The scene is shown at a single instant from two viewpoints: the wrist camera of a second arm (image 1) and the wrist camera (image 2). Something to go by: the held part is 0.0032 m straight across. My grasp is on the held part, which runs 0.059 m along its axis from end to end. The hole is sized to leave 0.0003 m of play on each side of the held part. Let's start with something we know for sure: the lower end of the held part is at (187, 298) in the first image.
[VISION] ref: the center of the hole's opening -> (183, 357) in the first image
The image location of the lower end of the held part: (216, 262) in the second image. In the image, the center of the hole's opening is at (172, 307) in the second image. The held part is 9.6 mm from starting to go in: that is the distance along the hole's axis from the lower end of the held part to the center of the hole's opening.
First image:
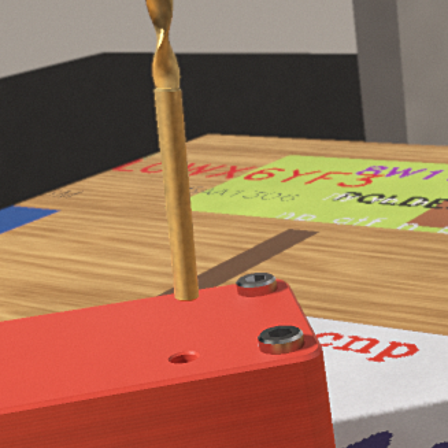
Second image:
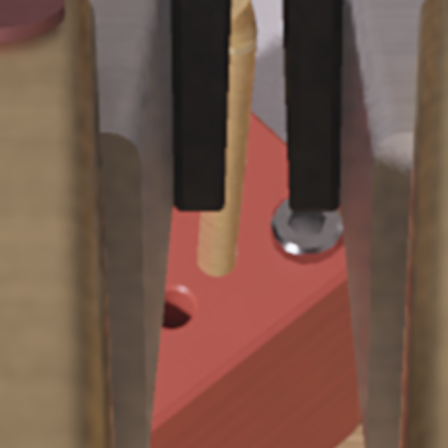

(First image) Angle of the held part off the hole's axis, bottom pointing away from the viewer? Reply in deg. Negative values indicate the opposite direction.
-1
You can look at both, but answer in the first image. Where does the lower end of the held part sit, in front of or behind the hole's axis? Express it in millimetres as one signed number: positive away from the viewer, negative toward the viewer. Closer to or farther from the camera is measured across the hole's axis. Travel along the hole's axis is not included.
-4
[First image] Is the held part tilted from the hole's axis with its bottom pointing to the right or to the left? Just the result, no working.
Left
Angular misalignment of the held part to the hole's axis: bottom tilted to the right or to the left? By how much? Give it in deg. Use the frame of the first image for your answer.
6 degrees left
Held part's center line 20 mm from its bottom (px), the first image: (172, 143)
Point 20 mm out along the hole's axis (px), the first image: (154, 216)
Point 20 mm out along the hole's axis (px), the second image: (163, 170)
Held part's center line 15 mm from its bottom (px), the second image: (226, 141)
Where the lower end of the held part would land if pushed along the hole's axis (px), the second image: (218, 324)
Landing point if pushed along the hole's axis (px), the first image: (200, 364)
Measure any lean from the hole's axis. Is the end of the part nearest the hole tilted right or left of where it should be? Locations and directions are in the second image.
left
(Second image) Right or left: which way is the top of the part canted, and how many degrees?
Right, 4 degrees
